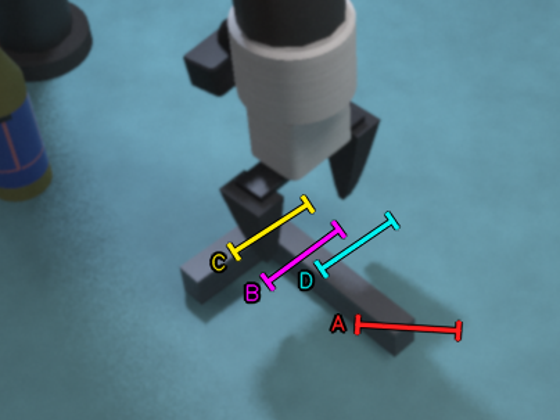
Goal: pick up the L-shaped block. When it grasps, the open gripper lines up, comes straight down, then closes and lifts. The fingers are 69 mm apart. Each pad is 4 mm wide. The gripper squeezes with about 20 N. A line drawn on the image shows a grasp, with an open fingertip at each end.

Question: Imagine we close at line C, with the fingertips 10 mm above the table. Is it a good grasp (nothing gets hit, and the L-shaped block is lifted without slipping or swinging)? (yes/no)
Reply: no
